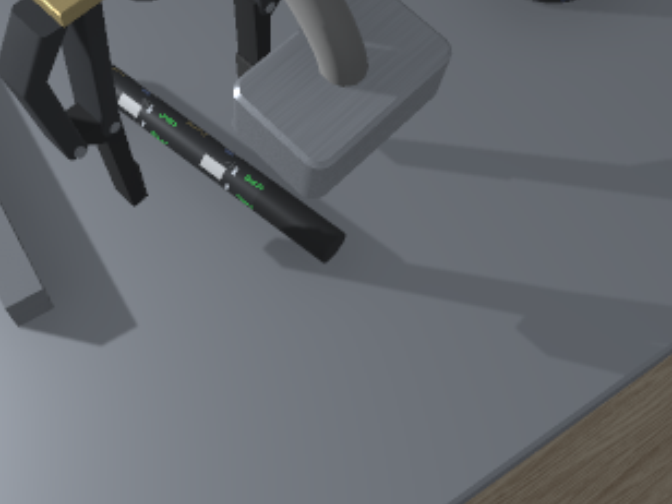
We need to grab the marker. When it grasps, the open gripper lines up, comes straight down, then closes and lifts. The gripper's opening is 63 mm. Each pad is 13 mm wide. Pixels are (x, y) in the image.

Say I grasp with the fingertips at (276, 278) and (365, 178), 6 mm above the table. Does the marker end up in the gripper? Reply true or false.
true
